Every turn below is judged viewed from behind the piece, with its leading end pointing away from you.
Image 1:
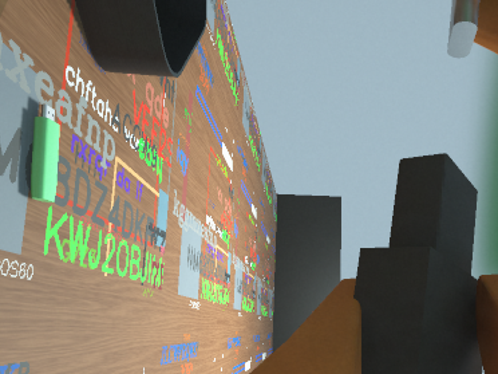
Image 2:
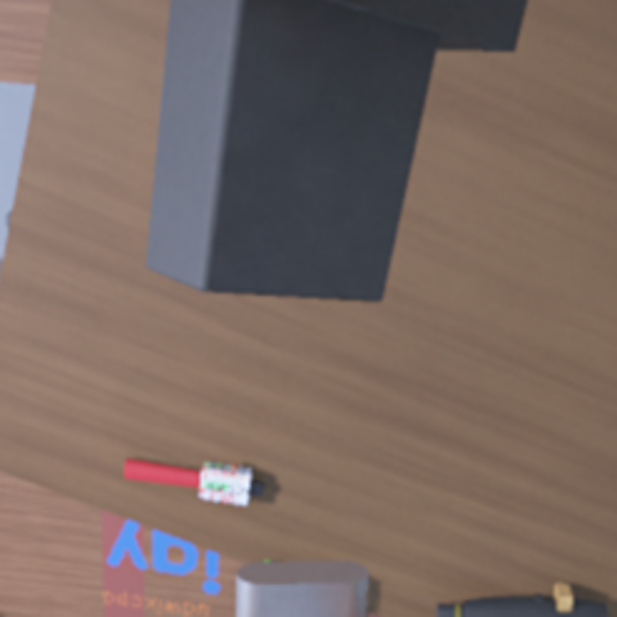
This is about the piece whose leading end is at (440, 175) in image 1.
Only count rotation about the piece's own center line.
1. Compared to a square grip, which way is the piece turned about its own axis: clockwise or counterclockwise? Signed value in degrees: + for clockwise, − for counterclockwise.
-28.3

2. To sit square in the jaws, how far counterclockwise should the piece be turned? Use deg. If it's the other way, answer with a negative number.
-28.3
